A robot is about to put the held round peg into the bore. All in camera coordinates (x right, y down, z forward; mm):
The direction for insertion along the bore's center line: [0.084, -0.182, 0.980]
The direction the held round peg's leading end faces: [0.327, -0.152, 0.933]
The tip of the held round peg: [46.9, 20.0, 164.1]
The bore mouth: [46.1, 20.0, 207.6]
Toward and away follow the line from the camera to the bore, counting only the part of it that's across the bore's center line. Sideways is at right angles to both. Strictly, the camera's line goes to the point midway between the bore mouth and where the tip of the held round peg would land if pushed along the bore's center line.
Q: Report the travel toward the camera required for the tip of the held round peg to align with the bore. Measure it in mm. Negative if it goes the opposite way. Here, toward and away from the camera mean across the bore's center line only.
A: -4.7
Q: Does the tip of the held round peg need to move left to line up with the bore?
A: yes
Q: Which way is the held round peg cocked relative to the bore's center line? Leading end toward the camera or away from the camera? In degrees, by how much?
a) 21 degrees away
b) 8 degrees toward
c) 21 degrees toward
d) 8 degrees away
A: d
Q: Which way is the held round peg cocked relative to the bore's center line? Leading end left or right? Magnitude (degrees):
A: 12 degrees right
